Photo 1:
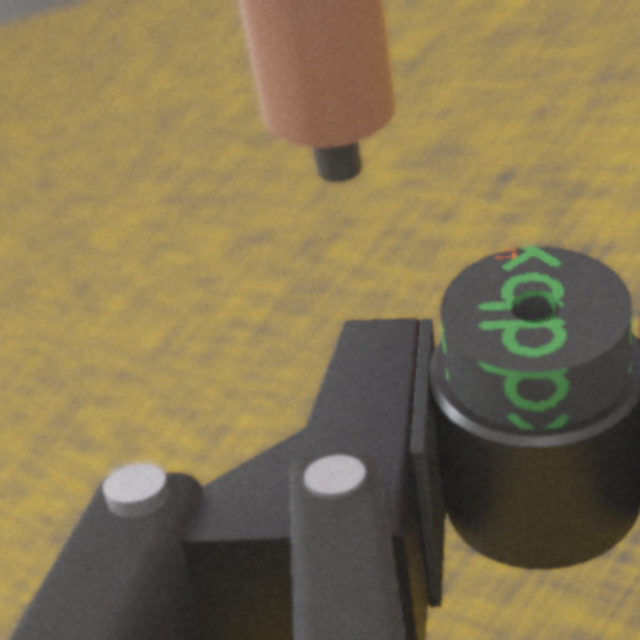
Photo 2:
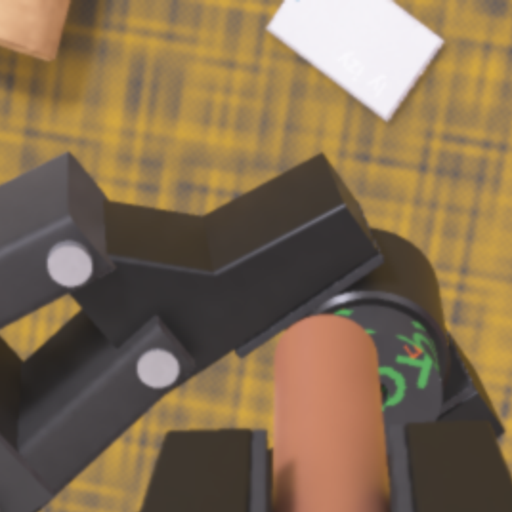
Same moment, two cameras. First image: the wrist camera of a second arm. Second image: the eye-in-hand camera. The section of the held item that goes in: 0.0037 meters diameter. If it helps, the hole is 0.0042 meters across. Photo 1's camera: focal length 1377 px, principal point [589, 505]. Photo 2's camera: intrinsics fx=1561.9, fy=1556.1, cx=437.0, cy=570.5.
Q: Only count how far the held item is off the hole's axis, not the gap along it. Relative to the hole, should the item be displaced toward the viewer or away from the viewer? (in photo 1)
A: Toward the viewer
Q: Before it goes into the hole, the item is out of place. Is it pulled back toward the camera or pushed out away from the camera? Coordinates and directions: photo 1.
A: Pushed out
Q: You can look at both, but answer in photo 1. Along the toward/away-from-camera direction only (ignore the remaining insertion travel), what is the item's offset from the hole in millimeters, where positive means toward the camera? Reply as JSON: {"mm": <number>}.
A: {"mm": -5}
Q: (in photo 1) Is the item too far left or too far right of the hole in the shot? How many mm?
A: Left, 15 mm
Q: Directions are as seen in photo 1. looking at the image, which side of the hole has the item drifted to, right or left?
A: left
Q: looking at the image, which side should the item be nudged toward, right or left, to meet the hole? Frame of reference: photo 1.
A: right
